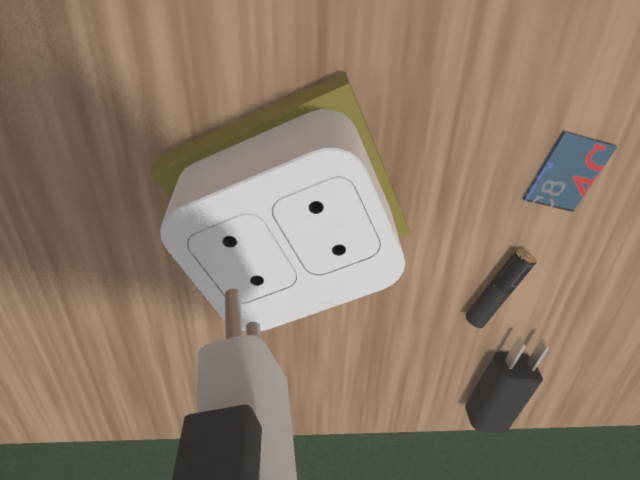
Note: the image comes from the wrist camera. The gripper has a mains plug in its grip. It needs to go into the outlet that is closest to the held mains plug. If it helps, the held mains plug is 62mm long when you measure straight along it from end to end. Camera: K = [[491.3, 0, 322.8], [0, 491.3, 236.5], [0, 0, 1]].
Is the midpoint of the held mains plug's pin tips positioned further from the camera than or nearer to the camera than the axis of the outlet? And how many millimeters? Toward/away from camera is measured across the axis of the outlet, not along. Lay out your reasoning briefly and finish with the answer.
Tip at (243, 308), outlet at (243, 261)
Gap along the axis ≈ 26.7 mm
Pushed straight in, it lands at (249, 252)
Its miss has a component of 9.9 px nearer to the camera
Scale that way ≈ 2.3 px/mm
Offset = 9.9 / 2.3 = 4.3 mm
Answer: Nearer, 4.3 mm
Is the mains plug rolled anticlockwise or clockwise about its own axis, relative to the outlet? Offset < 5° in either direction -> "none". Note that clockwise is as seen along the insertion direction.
Clockwise
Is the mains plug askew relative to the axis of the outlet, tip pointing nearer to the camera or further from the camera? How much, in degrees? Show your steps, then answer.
If it were straight, the mains plug would be seen about 45° from end-on
It's seen about 58° from end-on
Its tail end leans 58 - 45 = 13° further from the camera, so its tip points nearer to the camera
Answer: Nearer, 13°
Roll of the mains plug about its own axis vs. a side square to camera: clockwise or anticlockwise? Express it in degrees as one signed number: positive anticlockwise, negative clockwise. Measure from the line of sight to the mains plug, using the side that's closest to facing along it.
17
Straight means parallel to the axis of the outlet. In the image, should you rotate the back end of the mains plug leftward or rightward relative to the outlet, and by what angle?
Leftward, 8°
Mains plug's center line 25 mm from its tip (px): (246, 390)
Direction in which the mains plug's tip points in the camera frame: [-0.14, -0.76, 0.64]
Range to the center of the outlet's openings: 17.0 cm
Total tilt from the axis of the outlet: 15°
